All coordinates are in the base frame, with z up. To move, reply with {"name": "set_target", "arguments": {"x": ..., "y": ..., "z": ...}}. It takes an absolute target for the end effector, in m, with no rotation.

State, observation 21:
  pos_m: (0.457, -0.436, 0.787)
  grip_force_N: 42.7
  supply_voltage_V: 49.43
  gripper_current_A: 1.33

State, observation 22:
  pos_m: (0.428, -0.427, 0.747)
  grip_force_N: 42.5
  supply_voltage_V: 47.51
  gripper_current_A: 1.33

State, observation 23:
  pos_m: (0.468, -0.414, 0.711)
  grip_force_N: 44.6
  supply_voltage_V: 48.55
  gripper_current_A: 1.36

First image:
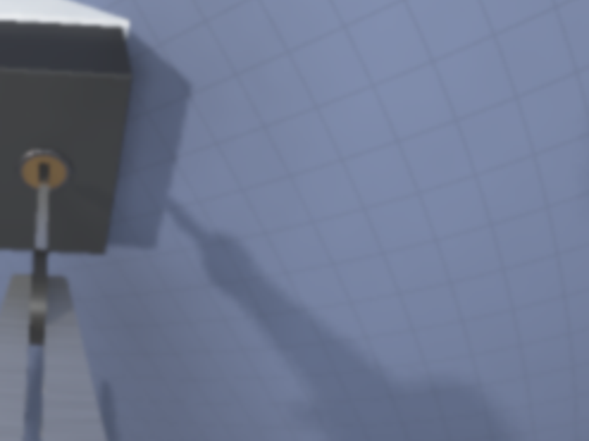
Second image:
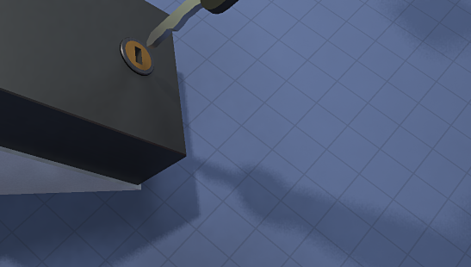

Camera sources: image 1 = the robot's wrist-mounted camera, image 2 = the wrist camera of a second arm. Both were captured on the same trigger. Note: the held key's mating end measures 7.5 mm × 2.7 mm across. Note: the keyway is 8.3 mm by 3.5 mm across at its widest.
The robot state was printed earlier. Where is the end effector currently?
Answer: (0.468, -0.414, 0.711)
